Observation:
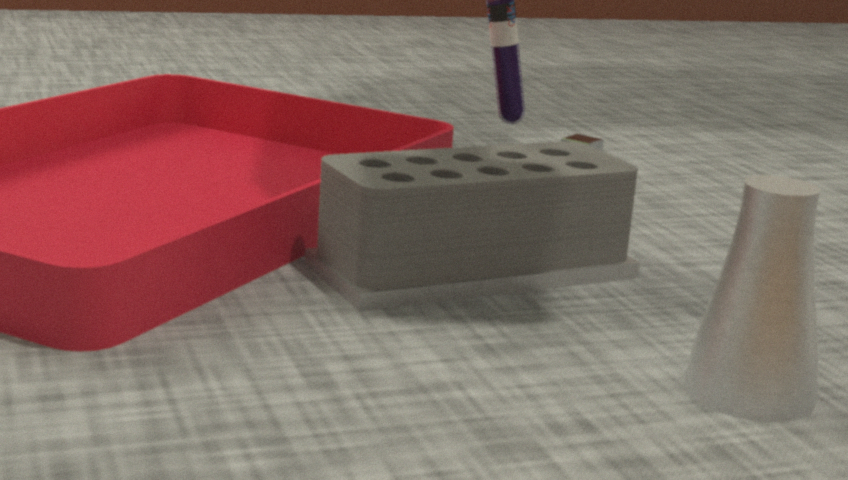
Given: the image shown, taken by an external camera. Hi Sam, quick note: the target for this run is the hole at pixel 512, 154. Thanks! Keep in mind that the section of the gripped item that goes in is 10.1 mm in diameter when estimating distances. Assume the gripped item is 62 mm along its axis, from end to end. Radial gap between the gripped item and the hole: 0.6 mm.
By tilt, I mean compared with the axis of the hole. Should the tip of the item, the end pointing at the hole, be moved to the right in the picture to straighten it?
No

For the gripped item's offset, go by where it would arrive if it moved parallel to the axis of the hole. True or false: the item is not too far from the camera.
False

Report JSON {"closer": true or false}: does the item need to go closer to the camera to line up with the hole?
{"closer": true}

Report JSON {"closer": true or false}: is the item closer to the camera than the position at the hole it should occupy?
{"closer": false}

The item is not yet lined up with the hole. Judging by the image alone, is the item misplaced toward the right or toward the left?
Toward the left

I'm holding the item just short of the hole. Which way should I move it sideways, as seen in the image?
Right.
